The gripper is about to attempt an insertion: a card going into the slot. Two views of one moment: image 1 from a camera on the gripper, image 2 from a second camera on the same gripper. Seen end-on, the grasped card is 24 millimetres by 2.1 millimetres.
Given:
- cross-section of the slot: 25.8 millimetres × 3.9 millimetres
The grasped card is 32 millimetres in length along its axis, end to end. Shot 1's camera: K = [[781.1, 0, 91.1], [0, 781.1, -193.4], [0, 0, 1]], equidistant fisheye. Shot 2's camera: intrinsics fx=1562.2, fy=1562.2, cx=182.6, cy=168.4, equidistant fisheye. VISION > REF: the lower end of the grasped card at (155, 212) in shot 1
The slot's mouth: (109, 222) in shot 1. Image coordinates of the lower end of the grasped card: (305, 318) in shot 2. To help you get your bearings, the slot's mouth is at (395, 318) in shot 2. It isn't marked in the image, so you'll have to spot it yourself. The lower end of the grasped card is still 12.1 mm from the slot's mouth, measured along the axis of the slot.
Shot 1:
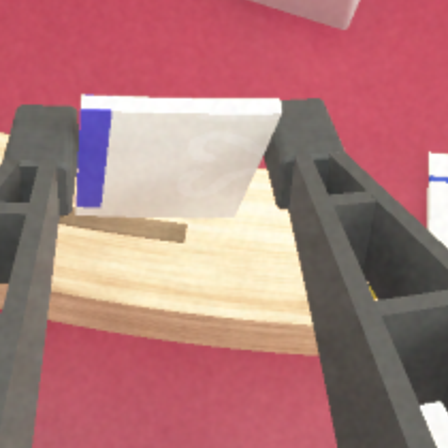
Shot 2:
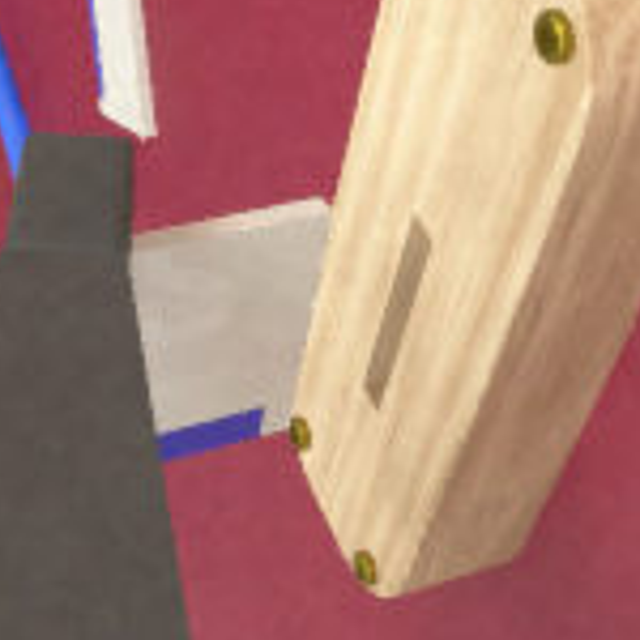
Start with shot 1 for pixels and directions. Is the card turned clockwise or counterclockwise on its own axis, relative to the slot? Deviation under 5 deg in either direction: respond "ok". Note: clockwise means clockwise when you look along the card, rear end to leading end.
Counterclockwise
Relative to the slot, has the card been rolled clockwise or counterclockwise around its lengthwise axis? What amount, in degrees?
11 deg counterclockwise
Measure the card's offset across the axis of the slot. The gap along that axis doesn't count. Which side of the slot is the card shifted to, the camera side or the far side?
The camera side, 5.1 mm.
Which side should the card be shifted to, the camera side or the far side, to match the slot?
The far side, 5.1 mm.
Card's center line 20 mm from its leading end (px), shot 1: (170, 151)
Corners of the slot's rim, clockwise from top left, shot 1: (37, 200), (187, 223), (184, 243), (31, 219)
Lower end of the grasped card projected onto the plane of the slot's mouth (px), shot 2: (429, 288)
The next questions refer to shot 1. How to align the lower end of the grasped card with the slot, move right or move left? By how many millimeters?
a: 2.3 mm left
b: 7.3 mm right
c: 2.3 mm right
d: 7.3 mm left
d
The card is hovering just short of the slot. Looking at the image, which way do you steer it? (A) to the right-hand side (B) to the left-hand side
B
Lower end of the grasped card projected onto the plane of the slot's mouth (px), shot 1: (154, 247)
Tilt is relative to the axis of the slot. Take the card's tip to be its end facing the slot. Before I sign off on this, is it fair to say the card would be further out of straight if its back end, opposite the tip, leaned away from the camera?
No
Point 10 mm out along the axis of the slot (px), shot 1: (106, 192)
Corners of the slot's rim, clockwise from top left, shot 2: (413, 210), (433, 242), (377, 414), (361, 384)
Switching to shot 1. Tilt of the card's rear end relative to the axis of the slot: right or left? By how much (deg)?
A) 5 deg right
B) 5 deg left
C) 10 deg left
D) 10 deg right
A
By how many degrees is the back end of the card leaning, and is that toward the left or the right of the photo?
5°, toward the right.
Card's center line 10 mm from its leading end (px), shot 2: (203, 343)
